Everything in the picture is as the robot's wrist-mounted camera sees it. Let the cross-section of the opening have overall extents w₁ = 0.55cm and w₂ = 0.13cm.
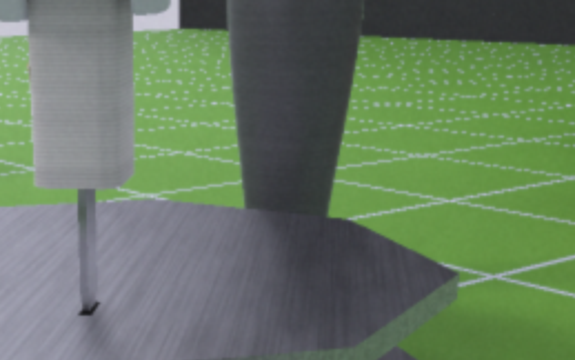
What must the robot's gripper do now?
It's lined up and straight, so guide it straight in.

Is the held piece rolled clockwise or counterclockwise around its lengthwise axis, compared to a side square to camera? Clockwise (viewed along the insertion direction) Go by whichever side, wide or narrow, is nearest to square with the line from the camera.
clockwise
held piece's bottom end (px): (89, 307)
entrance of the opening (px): (89, 308)
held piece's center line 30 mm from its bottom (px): (82, 35)
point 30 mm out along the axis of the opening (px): (82, 36)

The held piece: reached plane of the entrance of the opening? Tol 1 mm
yes
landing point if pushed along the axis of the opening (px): (89, 308)
